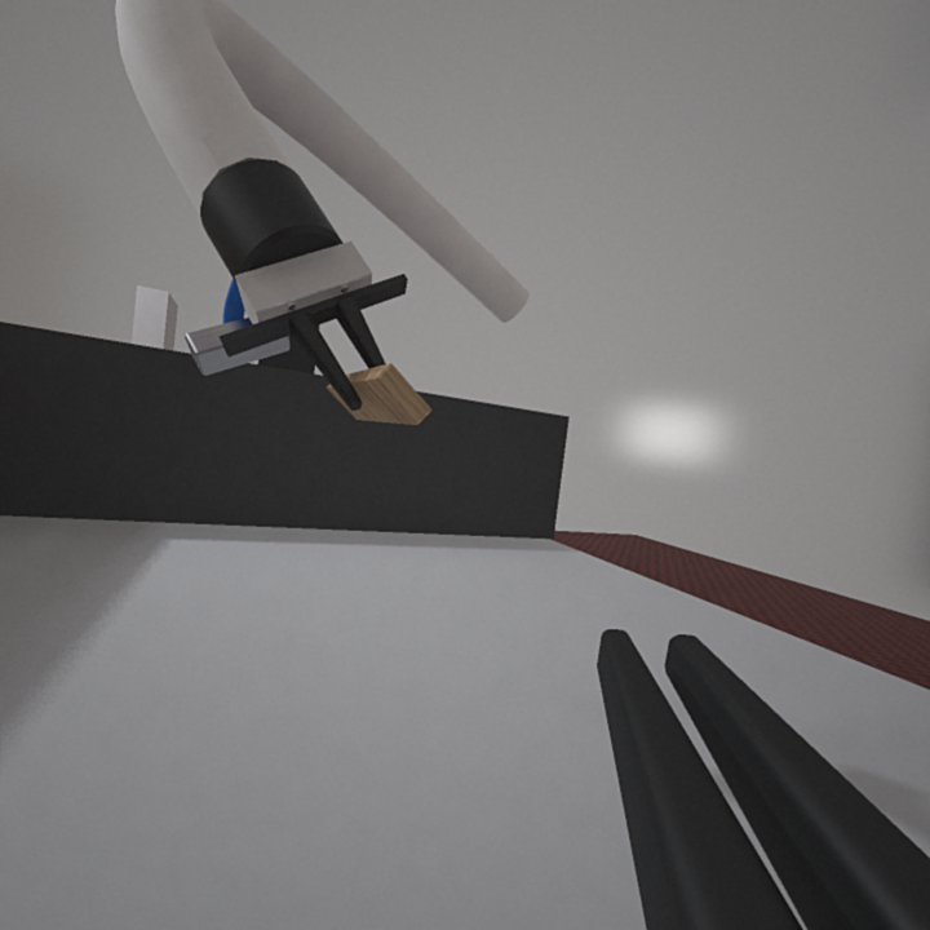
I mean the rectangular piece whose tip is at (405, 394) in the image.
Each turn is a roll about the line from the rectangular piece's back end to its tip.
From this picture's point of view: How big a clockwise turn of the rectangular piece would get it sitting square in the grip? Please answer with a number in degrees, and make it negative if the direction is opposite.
20
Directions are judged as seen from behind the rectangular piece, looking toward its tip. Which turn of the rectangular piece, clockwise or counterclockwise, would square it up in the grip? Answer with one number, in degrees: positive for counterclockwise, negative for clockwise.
20
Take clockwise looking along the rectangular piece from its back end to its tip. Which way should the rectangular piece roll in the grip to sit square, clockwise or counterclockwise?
counterclockwise
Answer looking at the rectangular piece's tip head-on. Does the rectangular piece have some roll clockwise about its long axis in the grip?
no
